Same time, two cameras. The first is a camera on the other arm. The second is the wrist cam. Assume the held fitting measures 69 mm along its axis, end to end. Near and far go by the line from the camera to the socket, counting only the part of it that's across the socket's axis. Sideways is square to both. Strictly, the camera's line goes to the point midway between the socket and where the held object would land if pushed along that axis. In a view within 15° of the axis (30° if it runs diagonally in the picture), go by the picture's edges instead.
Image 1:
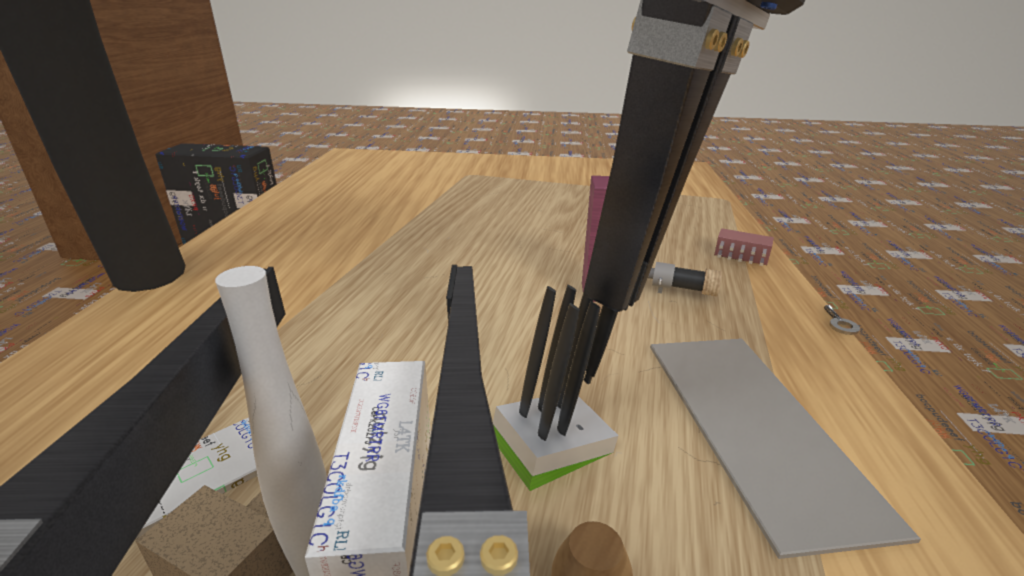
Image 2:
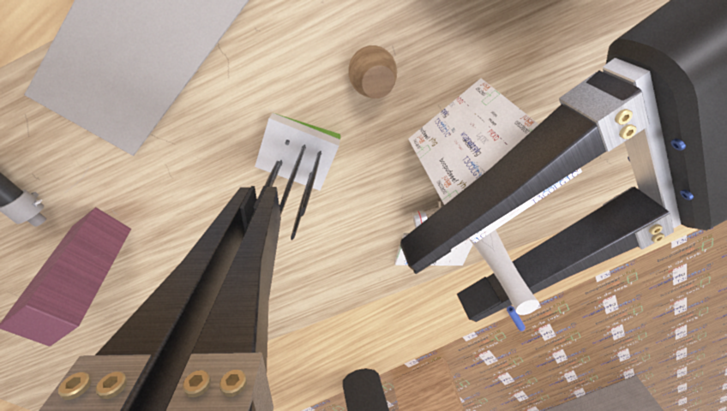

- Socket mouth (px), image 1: (579,427)
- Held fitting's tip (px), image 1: (586,381)
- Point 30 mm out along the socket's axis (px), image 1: (595,372)
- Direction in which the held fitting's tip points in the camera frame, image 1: [-0.19, 0.87, 0.45]
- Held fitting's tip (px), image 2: (277,163)
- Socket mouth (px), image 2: (287,142)
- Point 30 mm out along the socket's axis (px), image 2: (276,164)
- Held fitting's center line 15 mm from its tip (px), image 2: (272,174)
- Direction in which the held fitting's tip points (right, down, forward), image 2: [-0.02, -0.50, 0.86]
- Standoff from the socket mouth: 22.7 mm
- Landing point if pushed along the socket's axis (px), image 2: (285,147)
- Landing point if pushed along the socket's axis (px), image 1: (575,422)
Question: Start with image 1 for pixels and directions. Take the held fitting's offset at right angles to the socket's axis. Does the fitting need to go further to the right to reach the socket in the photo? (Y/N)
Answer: Y
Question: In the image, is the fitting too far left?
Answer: Yes
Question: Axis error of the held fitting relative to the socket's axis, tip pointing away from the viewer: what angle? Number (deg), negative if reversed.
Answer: 4
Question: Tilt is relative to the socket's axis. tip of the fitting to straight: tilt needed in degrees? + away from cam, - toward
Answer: -4°
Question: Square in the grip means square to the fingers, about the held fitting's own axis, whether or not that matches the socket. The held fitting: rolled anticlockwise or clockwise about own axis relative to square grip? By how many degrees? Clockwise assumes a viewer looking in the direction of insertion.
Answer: Hard to tell from this view: probably between 28° clockwise and 16° anticlockwise. A closer look or another angle would help.
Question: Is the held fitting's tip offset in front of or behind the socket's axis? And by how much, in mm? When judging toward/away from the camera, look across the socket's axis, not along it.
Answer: Behind, 2.6 mm
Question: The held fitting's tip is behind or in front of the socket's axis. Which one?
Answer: Behind
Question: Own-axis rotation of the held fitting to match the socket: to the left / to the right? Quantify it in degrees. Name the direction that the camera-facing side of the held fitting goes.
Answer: Hard to tell from this view: probably between 41° left and 3° right. I'd look again from closer, or from another side.
